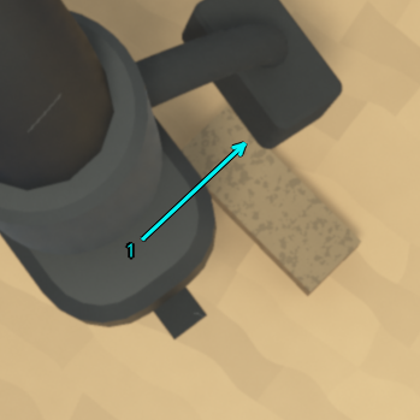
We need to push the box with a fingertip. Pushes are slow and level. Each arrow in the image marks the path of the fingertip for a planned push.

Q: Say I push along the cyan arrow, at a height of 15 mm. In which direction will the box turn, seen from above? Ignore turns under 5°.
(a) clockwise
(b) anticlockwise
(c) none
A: a
